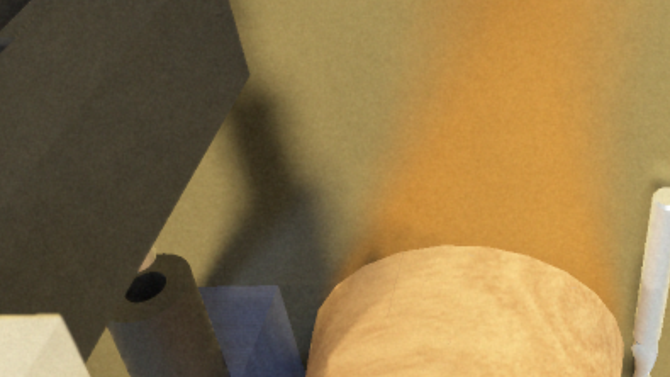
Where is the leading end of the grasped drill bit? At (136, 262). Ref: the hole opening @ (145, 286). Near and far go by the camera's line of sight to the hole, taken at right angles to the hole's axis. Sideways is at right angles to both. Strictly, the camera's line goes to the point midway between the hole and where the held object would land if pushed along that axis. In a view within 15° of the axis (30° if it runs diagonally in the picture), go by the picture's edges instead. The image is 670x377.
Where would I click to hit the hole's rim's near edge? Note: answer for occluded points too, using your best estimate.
(150, 299)

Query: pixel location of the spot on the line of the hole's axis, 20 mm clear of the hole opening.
(96, 167)

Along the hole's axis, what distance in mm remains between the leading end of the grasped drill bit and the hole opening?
4 mm

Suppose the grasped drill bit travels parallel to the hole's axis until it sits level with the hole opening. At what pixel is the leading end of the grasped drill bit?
(146, 286)

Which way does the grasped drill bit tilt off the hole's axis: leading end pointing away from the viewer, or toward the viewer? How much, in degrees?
0°
